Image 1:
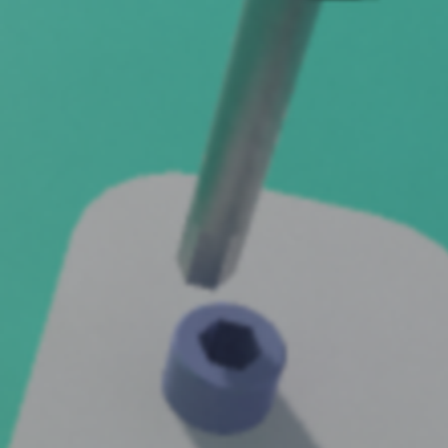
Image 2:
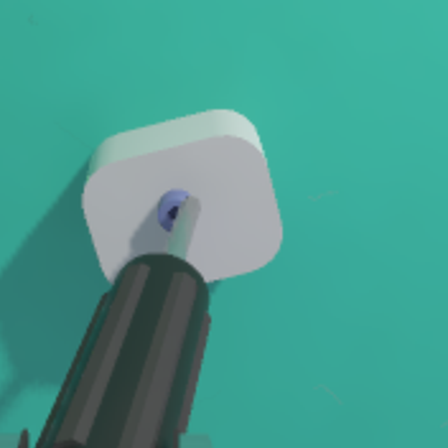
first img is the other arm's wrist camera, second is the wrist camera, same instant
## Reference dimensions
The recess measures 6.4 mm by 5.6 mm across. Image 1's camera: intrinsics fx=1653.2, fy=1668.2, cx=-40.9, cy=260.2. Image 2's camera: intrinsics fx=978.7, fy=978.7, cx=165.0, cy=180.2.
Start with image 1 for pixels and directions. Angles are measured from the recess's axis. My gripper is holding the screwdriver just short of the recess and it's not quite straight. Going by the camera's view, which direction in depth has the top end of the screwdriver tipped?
Toward the camera
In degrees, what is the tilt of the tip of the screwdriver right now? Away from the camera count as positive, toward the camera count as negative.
+10°
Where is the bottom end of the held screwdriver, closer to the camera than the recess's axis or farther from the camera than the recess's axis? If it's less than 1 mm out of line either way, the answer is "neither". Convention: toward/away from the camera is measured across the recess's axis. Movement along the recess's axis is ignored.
farther
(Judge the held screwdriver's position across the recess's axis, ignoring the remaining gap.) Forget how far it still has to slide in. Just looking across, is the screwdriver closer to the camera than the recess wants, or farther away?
farther away
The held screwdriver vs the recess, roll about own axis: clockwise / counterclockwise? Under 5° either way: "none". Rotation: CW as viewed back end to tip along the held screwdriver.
none
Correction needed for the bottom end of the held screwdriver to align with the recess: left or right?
right
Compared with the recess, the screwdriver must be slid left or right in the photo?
Right
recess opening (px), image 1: [230, 344]
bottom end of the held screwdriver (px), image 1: [204, 267]
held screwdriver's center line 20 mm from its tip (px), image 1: [240, 144]
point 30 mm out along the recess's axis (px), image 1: [297, 115]
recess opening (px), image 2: [177, 216]
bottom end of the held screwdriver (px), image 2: [191, 204]
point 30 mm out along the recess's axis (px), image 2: [178, 260]
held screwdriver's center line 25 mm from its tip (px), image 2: [178, 244]
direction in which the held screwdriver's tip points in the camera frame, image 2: [0.16, -0.38, 0.91]
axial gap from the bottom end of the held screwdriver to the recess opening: 4.1 mm
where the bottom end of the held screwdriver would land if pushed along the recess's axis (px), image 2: [191, 199]
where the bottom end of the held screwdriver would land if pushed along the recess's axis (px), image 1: [197, 295]
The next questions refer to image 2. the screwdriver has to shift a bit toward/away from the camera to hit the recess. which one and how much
away, 4.9 mm
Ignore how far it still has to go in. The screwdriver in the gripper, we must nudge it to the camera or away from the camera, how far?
Away from the camera, 4.9 mm.
